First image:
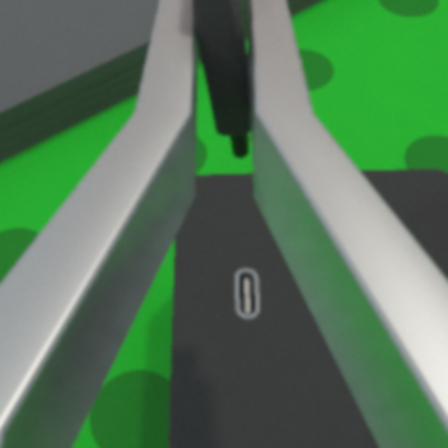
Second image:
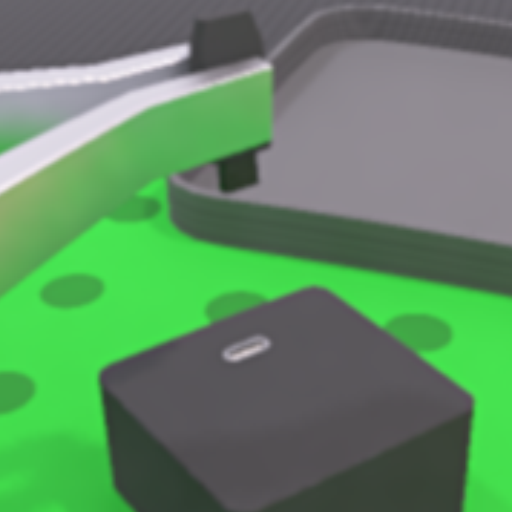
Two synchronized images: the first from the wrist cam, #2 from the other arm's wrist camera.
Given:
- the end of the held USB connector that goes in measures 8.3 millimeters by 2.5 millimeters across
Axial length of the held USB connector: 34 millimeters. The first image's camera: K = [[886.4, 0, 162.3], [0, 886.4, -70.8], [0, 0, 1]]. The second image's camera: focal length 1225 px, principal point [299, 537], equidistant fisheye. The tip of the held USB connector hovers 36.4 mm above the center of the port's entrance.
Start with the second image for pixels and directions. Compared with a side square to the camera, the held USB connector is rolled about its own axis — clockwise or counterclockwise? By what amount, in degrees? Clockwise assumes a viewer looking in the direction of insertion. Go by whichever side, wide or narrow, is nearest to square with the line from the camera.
Unclear from this view: somewhere between 7 degrees counterclockwise and 36 degrees counterclockwise. A closer look or another angle would help.
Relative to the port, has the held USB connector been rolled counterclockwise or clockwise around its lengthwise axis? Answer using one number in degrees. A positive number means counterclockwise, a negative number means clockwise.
-1
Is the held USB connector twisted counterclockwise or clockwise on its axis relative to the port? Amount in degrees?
1 degree clockwise
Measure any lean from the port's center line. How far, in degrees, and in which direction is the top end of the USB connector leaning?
3° to the left
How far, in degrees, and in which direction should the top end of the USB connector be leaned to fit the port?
3° to the right
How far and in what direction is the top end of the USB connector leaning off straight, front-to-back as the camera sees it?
5° away from the camera
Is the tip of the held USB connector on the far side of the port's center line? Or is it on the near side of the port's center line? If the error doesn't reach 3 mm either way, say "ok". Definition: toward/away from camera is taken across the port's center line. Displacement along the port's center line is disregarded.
ok
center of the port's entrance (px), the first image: [247, 292]
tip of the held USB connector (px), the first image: [240, 138]
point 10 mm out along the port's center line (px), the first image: [245, 254]
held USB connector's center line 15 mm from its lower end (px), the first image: [226, 62]
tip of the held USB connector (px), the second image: [239, 188]
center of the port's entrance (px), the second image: [246, 348]
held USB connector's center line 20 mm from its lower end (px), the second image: [229, 86]
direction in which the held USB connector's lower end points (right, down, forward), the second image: [0.07, 0.78, 0.63]
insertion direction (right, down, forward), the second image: [0.01, 0.72, 0.69]
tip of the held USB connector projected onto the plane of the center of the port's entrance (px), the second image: [246, 348]
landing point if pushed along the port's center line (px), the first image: [247, 292]
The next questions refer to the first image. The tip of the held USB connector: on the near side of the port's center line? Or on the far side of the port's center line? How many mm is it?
0 mm
